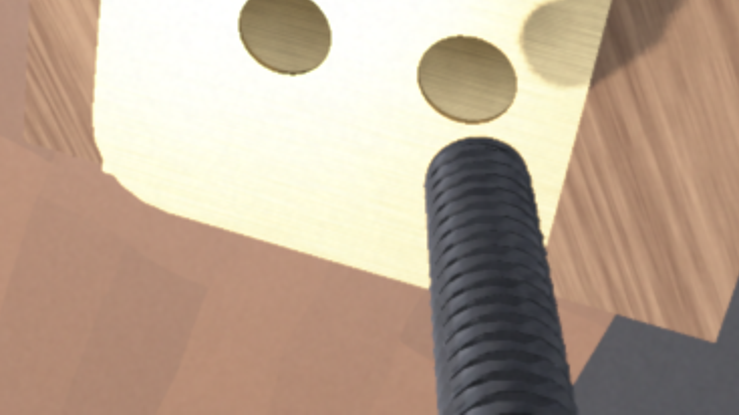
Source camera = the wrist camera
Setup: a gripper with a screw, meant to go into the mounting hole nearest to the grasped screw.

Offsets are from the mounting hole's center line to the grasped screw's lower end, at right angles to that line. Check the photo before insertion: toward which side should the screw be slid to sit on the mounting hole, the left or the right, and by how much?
The left, 5.9 mm
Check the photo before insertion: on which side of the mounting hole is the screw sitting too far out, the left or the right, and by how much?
The right, 5.9 mm
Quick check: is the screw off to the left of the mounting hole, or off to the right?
It's off to the right.
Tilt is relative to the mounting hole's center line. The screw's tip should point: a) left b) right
b
